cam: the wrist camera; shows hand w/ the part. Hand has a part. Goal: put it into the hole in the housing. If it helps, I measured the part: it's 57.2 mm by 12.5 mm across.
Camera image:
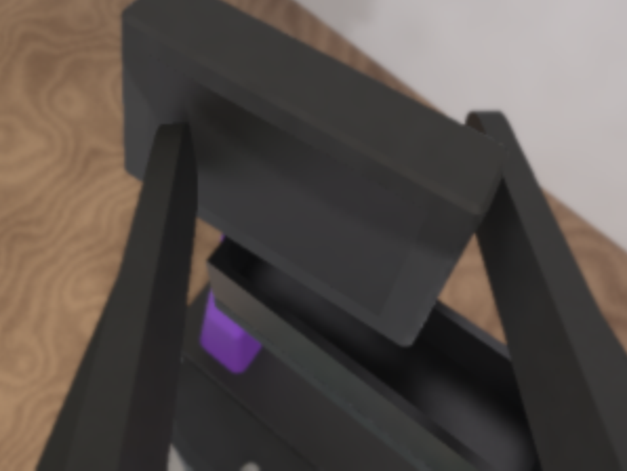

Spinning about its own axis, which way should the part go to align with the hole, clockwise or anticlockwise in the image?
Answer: It should go clockwise.
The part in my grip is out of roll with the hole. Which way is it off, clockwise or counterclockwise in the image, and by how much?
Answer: Counterclockwise, by 6°.
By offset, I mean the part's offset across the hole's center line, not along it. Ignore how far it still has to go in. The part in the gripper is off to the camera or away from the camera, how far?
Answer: Away from the camera, 12 mm.
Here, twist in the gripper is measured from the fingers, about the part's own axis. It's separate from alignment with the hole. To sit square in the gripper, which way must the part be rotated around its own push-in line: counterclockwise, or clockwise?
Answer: It must be rotated counterclockwise, by 31 degrees.
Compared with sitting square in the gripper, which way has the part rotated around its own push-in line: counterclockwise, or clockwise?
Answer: It has rotated clockwise, by 31 degrees.
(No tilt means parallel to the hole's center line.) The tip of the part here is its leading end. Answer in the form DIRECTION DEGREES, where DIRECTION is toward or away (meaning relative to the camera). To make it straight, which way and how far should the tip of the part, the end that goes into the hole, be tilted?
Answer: away 6
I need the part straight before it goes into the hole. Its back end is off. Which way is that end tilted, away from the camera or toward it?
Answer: Away from the camera.
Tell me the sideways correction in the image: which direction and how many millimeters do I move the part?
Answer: Right, 20 mm
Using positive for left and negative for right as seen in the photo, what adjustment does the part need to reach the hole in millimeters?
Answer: -20 mm
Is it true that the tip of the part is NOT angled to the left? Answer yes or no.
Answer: no
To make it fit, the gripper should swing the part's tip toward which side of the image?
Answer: Right
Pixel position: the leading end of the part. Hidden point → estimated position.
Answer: (272, 227)
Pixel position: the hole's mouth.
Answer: (384, 326)
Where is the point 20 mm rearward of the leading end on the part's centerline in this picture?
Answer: (287, 160)
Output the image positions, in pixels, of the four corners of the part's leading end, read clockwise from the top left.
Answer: (163, 130), (430, 289), (405, 345), (126, 170)
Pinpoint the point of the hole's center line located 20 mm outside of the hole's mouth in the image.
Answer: (396, 279)
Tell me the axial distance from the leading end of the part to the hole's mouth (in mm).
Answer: 7
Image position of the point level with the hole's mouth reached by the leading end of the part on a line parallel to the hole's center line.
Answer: (273, 244)
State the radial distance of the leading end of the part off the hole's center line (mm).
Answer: 23
